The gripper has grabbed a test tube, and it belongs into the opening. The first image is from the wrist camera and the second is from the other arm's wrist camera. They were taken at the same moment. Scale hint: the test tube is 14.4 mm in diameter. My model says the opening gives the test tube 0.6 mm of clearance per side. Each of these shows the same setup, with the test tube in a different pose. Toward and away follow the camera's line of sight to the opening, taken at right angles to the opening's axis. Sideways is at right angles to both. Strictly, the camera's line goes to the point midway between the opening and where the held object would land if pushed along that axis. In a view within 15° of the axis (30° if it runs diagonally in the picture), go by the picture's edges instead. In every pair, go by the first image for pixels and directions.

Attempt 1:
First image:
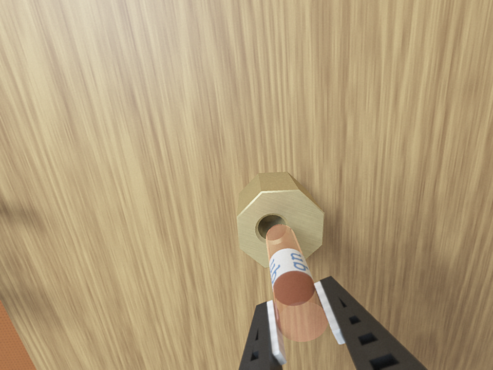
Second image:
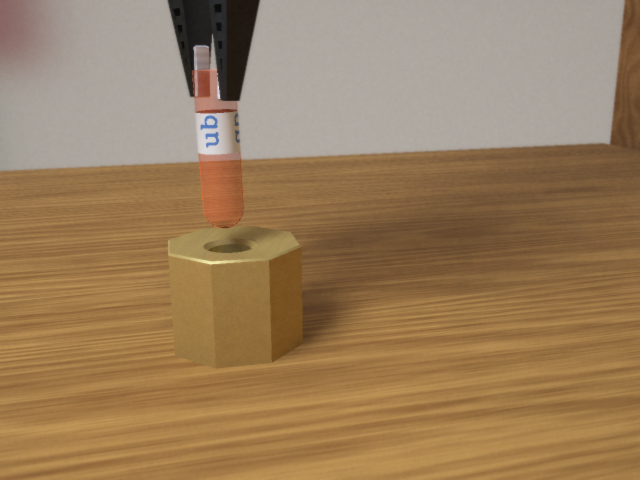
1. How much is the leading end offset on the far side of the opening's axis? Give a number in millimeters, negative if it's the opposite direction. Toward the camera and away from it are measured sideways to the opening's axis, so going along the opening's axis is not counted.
-0.9
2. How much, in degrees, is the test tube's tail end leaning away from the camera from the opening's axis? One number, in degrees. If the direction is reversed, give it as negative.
-2
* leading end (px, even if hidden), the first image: (278, 232)
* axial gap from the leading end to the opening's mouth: 6.0 mm

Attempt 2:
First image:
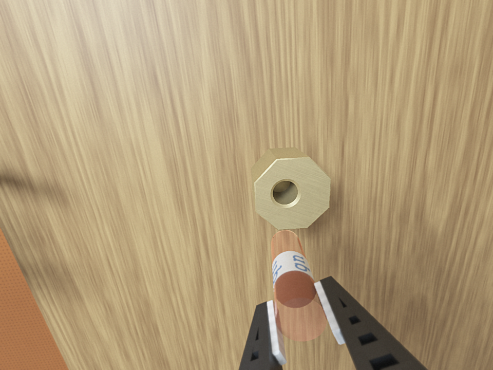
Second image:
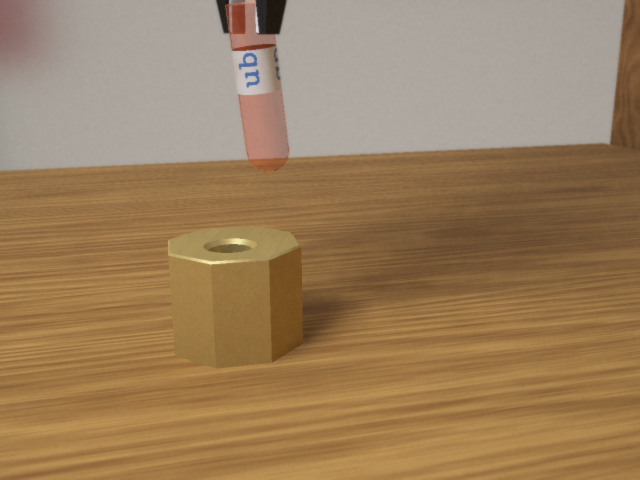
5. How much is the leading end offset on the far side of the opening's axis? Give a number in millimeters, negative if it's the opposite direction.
11.2
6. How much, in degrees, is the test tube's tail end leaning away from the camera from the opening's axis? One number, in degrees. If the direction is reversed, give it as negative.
-8
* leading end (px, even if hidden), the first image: (284, 238)
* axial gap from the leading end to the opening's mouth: 27.4 mm

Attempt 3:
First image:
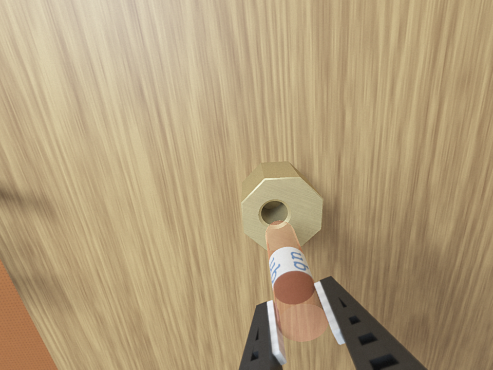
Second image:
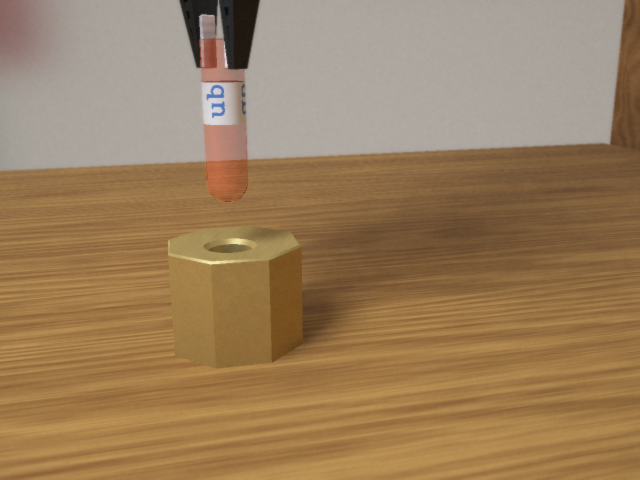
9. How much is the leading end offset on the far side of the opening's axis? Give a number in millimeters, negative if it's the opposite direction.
0.0
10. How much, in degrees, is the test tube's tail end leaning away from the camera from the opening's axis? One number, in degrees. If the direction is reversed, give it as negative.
0
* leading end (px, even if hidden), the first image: (278, 228)
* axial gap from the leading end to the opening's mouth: 16.0 mm

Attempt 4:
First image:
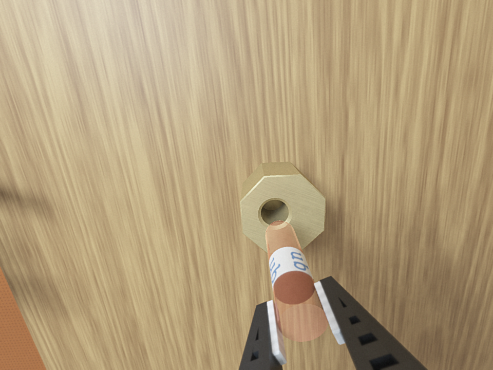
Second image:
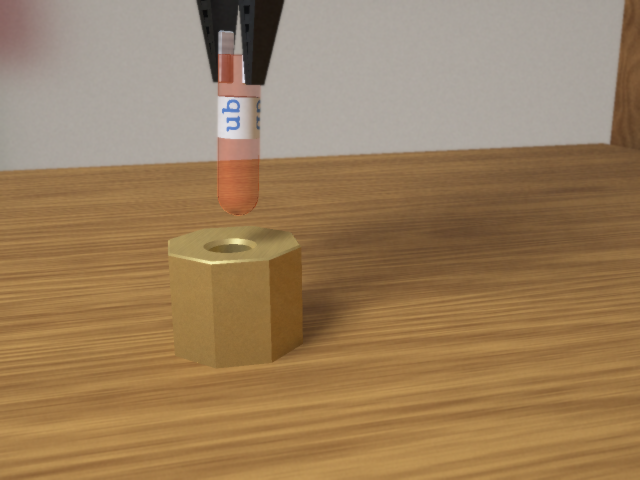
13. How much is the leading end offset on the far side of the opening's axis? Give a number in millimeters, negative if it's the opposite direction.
3.3
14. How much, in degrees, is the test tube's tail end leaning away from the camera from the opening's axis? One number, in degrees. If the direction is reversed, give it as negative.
3
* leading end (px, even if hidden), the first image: (278, 228)
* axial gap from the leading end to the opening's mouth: 10.9 mm

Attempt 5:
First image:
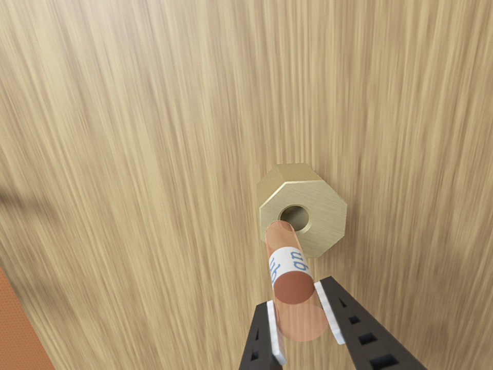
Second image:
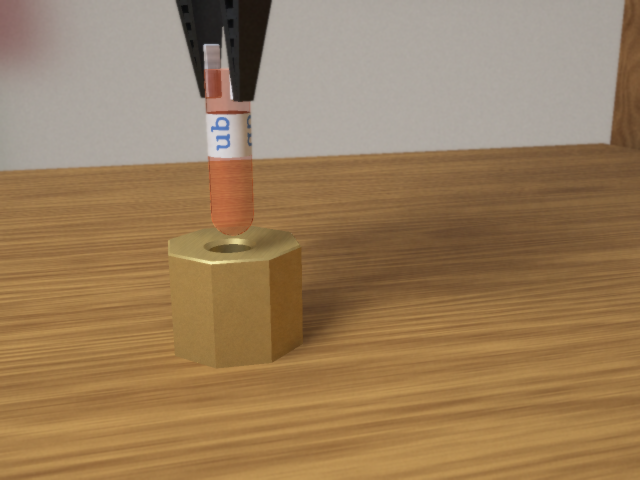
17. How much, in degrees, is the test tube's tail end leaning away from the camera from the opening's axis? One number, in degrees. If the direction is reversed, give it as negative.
0
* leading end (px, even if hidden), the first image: (278, 228)
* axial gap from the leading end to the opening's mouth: 6.5 mm
